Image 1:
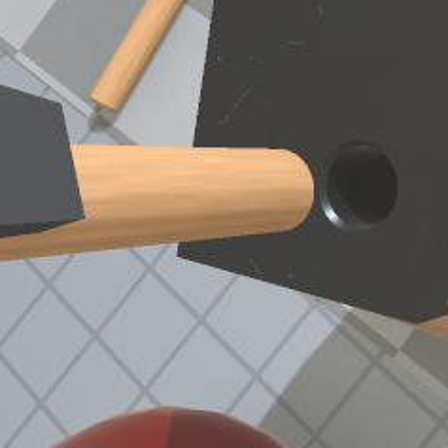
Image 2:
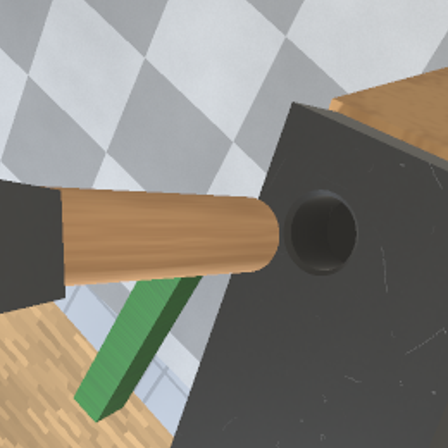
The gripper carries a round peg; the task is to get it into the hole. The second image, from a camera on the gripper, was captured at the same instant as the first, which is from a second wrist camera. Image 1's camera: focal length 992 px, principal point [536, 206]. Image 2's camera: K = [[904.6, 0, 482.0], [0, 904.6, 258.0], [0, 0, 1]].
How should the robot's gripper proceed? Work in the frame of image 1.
It's lined up and straight, so push it straight in.
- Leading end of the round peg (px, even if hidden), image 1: [283, 190]
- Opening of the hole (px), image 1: [358, 187]
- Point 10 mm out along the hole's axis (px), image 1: [319, 188]
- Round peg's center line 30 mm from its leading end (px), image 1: [99, 197]
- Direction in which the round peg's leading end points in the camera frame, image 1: [0.35, -0.04, 0.93]
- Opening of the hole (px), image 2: [320, 233]
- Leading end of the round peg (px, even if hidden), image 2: [252, 234]
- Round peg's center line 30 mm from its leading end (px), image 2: [83, 236]
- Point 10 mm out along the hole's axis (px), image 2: [284, 233]
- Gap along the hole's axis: 17.8 mm
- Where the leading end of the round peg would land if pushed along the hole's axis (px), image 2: [320, 233]
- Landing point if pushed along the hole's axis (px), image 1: [358, 187]
